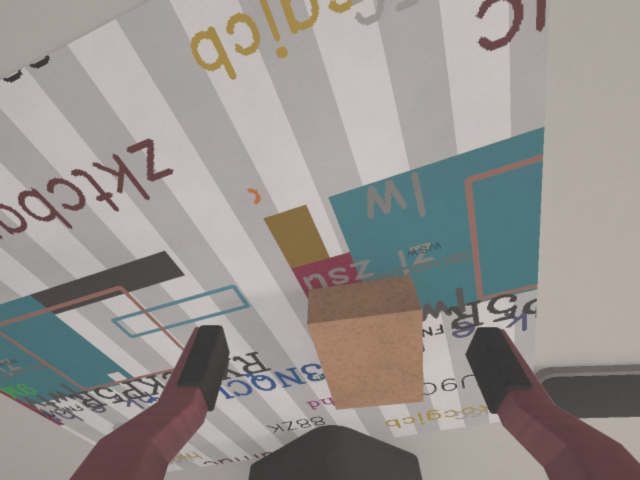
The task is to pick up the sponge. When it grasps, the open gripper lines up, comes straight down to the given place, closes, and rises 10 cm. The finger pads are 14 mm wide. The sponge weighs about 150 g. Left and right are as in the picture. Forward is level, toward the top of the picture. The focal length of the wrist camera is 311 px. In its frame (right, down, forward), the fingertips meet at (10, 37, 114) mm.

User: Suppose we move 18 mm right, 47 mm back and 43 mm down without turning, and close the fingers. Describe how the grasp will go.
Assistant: The fingers miss it, and close on air.

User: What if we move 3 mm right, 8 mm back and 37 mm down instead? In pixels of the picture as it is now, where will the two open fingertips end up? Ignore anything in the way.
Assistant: (255, 285) and (441, 286)

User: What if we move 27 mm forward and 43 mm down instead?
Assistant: (241, 216) and (448, 217)

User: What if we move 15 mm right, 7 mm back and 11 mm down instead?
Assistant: (273, 328) and (493, 329)

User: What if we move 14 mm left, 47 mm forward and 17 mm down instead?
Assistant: (172, 202) and (447, 203)

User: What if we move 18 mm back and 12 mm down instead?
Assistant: (241, 341) and (447, 343)

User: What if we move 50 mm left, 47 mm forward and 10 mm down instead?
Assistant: (47, 212) and (337, 214)

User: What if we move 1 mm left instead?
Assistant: (223, 339) and (466, 341)

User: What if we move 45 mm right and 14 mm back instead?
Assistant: (348, 363) and (575, 364)
